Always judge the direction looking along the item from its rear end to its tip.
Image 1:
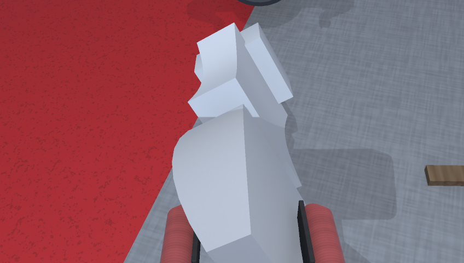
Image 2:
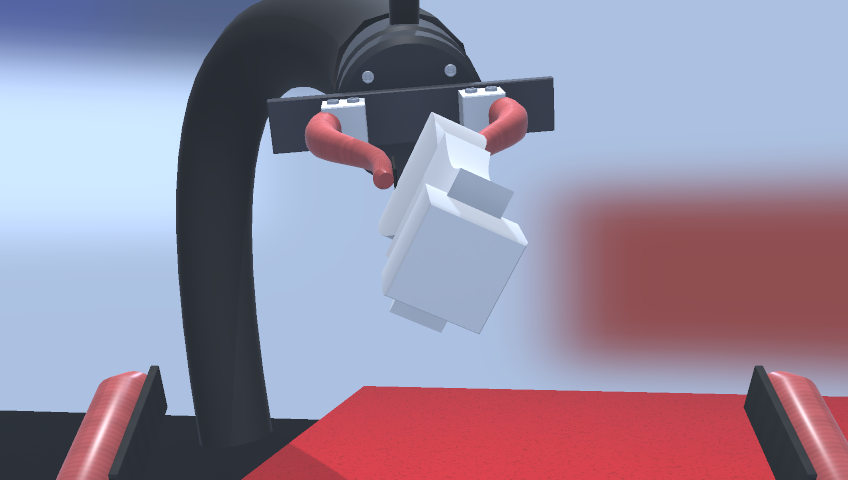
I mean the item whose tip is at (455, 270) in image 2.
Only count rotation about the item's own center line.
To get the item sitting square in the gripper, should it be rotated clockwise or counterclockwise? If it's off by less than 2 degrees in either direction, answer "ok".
Clockwise
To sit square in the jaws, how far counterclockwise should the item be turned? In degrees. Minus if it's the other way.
-29
